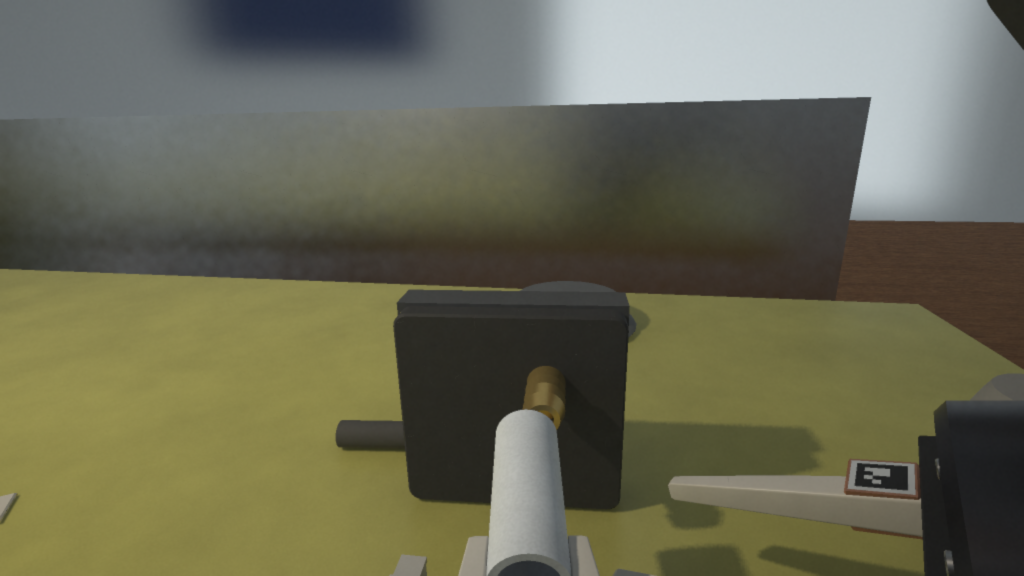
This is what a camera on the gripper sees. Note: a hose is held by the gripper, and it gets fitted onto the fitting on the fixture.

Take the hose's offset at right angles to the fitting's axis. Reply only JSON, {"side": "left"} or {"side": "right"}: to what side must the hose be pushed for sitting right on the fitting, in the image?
{"side": "right"}
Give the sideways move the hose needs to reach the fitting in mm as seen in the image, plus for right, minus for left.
+4.9 mm
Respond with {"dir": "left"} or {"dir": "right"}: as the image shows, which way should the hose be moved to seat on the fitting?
{"dir": "right"}
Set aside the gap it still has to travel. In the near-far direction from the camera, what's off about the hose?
It's too near the camera.
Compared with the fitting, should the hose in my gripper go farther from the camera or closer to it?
It should go farther from the camera.
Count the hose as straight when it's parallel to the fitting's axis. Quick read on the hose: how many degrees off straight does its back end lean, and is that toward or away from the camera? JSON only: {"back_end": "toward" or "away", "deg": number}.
{"back_end": "away", "deg": 3}
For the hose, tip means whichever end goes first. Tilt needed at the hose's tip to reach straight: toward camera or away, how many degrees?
Away, 3°
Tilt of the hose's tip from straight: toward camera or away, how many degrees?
Toward, 3°
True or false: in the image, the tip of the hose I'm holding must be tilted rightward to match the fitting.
True
